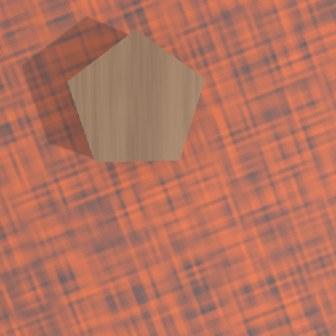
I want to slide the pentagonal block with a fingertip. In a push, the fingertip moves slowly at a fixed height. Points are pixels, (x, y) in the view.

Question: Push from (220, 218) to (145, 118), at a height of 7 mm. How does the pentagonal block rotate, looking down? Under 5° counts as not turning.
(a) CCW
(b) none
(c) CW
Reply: b

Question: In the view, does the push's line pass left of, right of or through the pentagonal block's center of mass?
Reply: Through it

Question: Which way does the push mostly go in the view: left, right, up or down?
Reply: up
